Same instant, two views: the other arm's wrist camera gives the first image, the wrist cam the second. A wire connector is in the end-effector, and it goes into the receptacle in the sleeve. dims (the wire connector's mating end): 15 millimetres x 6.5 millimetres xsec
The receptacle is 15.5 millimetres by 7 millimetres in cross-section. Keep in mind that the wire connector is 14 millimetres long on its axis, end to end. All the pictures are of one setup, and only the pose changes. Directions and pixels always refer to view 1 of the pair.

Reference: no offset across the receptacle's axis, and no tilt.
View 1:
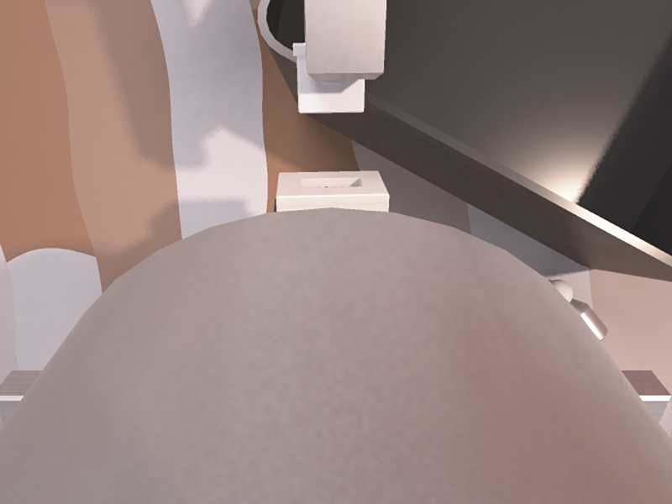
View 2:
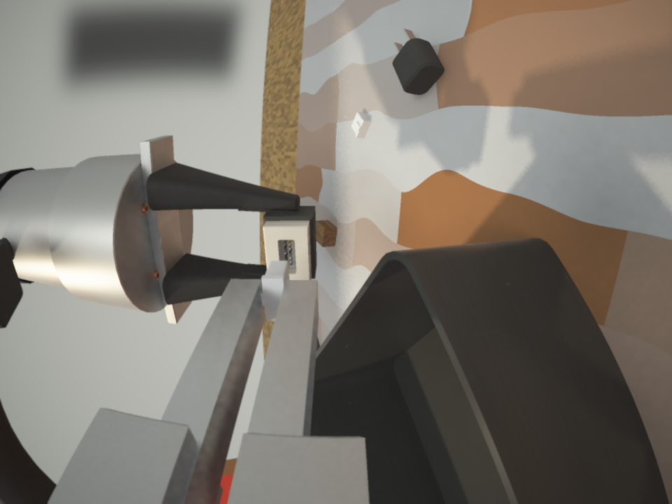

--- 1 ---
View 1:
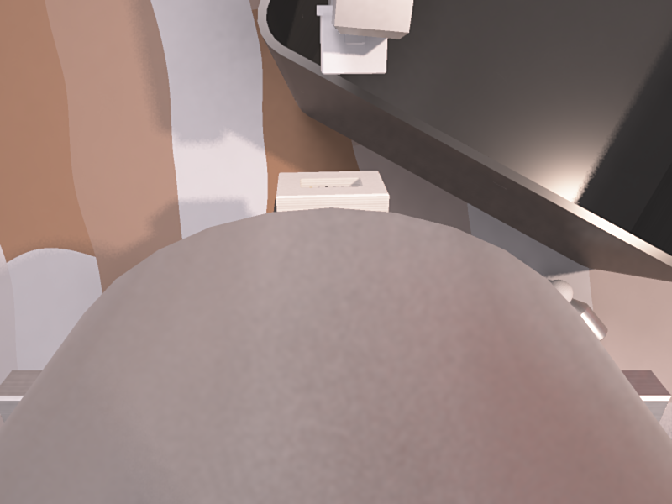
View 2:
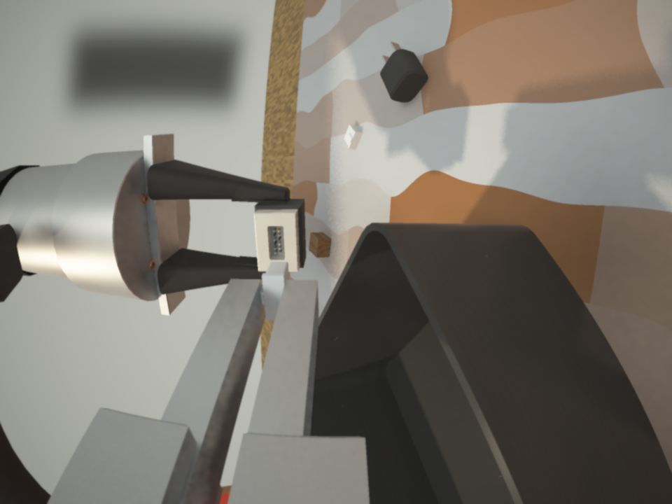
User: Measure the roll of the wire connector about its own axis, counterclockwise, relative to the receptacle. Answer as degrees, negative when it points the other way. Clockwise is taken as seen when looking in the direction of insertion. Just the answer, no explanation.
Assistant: 0
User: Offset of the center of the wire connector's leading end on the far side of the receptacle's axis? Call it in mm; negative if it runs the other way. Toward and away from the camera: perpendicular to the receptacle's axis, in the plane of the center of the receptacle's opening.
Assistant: 6.0
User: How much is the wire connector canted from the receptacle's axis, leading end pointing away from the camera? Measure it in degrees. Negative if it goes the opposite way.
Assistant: -1
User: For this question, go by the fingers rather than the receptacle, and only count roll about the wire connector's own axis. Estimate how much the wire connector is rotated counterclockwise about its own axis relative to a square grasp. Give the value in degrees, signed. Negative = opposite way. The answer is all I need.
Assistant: 0
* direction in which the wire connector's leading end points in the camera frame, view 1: [0.01, 0.90, 0.43]

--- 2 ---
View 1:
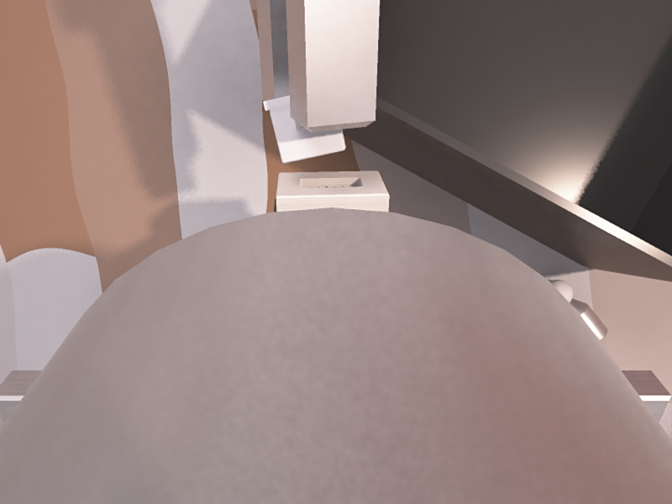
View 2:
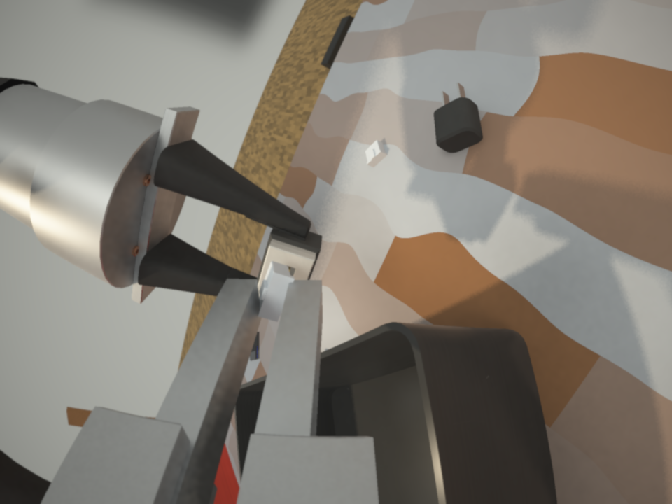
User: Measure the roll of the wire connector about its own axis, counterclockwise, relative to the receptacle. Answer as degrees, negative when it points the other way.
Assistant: -4
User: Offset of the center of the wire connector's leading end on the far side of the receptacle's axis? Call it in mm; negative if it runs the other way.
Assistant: -3.8
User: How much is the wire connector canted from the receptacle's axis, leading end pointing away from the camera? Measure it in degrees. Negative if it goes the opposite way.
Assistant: -10
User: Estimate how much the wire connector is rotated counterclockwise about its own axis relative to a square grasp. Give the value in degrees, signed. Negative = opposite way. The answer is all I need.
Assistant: -23
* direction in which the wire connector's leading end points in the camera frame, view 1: [0.22, 0.94, 0.28]

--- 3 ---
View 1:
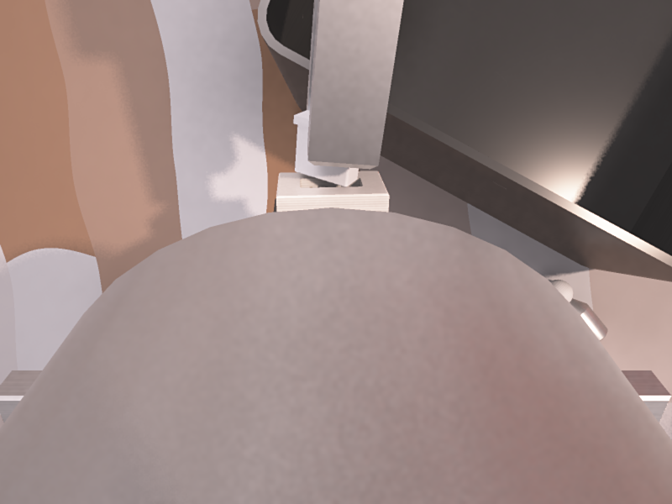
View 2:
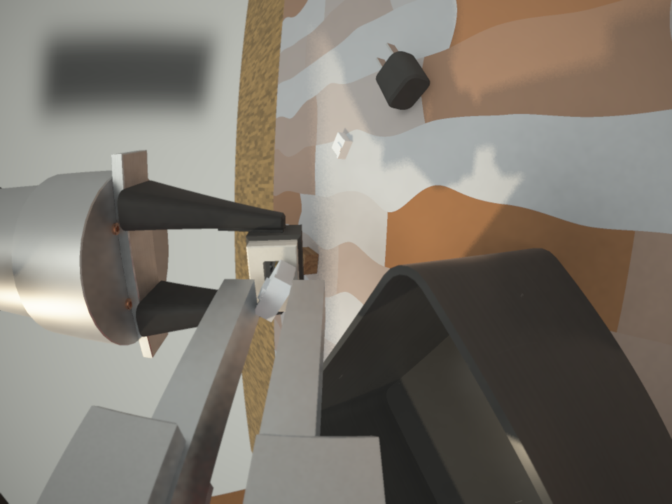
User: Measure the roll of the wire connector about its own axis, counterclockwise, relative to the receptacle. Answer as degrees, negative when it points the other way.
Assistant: -32
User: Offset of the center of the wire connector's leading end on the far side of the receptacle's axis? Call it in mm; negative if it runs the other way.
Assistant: 2.1
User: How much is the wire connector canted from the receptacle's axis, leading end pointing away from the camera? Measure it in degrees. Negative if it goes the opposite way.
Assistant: 4
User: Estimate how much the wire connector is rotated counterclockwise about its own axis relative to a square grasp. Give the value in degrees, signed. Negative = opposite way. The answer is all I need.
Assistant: -32
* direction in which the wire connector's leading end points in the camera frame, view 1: [-0.10, 0.85, 0.51]

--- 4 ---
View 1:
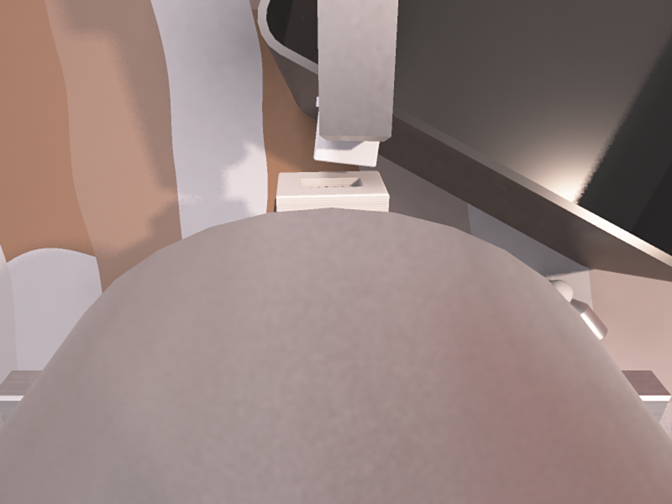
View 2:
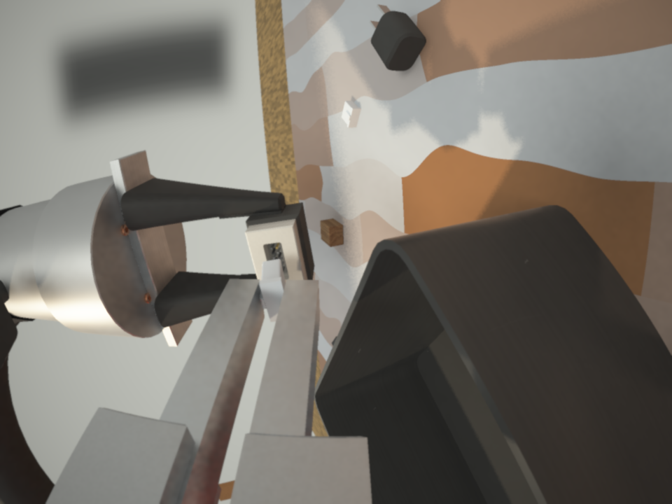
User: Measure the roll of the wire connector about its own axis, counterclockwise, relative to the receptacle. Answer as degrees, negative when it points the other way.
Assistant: -2
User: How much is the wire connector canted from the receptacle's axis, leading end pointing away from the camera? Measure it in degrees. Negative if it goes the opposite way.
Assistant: -8
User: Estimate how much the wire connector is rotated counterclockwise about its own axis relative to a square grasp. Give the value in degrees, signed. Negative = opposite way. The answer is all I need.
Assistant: 6
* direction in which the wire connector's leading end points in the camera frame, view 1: [-0.12, 0.94, 0.31]

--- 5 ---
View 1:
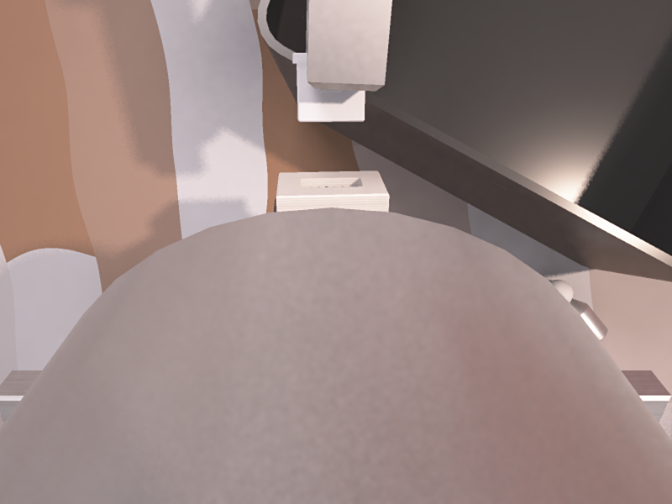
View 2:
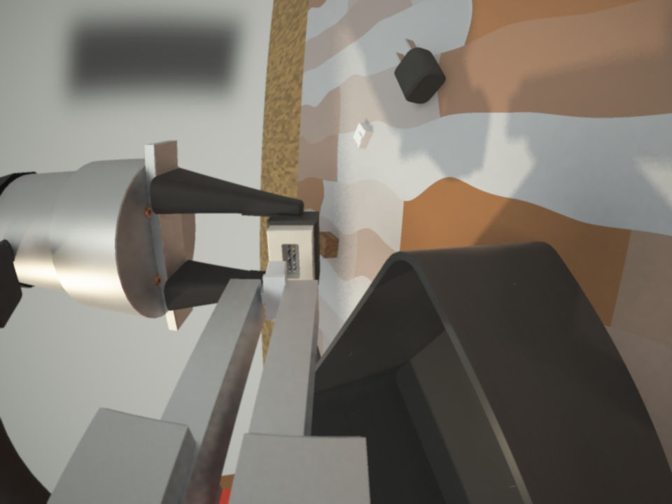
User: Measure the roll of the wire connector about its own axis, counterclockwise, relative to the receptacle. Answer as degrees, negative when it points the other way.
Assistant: -2
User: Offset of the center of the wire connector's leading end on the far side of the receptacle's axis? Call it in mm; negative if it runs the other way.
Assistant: -2.6
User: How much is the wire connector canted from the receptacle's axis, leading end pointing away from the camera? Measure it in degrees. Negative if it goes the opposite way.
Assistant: -5
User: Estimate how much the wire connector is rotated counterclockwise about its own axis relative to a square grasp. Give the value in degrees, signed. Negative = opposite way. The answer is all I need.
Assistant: -2
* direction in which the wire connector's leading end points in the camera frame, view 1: [0.00, 0.93, 0.37]
